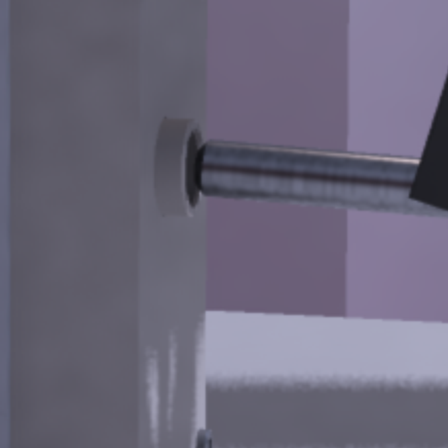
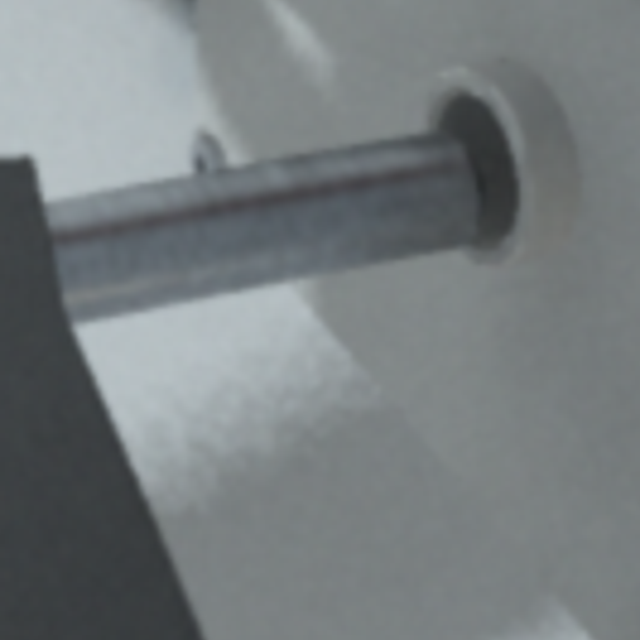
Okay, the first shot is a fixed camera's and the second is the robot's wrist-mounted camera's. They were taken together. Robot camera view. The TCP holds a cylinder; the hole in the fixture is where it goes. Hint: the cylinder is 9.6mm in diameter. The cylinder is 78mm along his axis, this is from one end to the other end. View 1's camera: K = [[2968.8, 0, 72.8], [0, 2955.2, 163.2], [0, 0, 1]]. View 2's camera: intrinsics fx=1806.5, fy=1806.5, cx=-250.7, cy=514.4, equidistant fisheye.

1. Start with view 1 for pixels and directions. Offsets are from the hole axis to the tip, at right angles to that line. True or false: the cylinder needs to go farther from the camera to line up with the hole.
False

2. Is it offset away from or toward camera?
Away

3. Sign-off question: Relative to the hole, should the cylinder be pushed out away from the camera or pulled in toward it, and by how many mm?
In toward the camera, 1.4 mm

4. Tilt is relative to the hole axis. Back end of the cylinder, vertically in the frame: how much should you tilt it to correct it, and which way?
3.7°, up

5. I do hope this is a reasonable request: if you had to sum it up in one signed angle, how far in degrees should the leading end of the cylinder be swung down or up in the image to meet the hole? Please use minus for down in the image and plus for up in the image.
-3.7°

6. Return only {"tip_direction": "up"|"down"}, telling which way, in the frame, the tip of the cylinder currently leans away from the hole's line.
{"tip_direction": "up"}
